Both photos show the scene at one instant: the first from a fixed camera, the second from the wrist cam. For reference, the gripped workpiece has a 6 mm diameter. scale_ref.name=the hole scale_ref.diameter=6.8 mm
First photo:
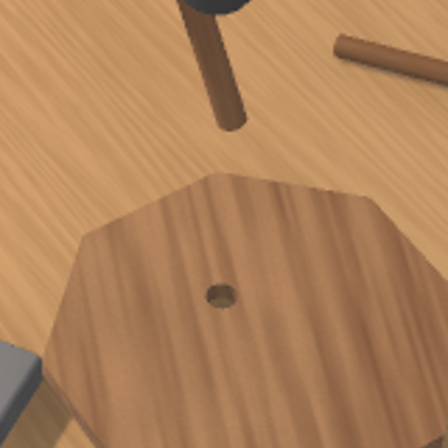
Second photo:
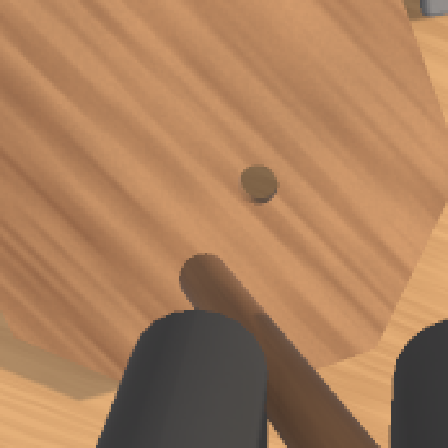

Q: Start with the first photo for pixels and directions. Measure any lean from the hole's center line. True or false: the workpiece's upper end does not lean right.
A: true
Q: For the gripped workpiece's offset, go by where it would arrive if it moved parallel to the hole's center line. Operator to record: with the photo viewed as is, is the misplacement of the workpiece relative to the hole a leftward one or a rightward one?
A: Rightward
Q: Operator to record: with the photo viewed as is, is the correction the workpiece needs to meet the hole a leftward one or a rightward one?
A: Leftward
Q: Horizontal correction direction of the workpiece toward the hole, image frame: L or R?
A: L
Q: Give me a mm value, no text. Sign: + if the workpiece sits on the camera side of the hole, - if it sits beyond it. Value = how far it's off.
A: 2.6
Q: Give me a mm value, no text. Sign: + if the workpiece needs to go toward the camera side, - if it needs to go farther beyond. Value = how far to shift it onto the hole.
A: -2.6
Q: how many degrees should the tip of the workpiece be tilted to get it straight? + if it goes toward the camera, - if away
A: -12°
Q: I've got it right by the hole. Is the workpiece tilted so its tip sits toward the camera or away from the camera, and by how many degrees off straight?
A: Tip toward the camera, 12°
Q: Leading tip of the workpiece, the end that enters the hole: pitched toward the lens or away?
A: Toward the lens
